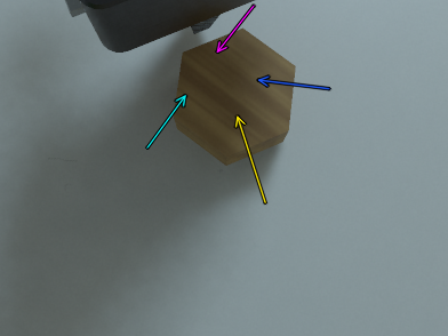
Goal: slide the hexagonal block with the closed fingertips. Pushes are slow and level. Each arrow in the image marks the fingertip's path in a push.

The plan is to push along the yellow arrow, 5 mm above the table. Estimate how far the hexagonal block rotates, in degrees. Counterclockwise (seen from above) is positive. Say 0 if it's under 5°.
0
